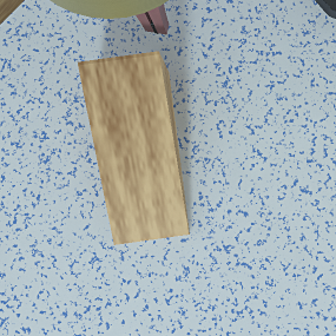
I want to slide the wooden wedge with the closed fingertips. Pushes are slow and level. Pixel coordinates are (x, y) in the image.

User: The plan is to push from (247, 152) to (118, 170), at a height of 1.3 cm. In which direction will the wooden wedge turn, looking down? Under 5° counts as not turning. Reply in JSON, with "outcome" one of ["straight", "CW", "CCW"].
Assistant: {"outcome": "CW"}
